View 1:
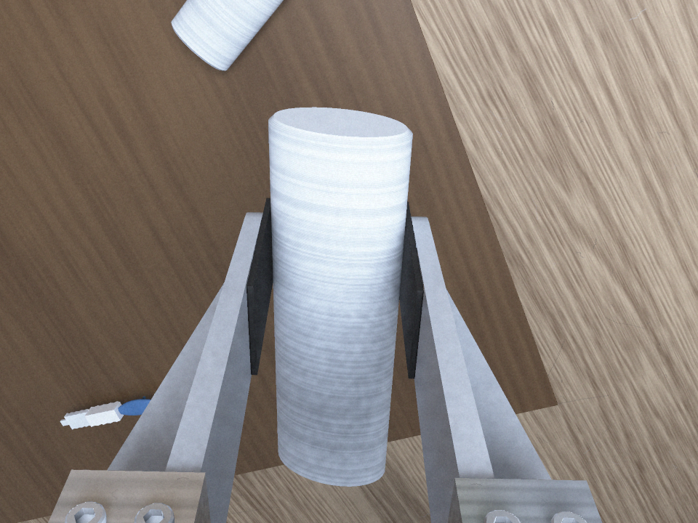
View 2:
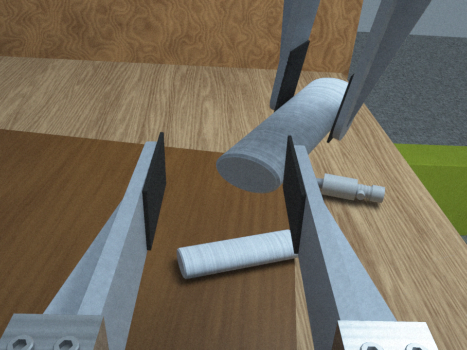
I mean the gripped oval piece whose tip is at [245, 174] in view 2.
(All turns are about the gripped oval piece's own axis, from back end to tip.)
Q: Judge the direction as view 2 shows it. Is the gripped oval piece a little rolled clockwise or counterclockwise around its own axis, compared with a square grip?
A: Counterclockwise
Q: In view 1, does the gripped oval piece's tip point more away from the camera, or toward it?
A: Away
